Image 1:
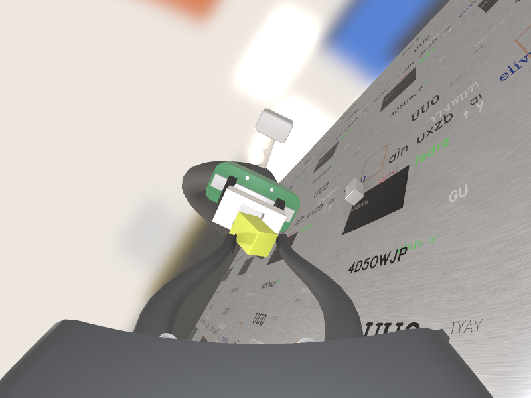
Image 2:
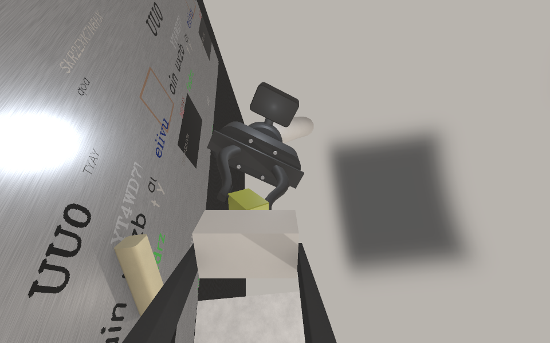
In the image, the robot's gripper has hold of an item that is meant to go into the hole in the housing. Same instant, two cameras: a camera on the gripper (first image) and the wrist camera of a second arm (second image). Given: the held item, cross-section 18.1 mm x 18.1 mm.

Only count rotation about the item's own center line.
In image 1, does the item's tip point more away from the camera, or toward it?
Away

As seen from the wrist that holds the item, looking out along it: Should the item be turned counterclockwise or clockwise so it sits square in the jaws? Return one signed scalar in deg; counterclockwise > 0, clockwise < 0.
31

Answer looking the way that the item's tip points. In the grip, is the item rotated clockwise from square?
Yes

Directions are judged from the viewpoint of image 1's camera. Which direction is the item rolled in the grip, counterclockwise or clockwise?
Clockwise
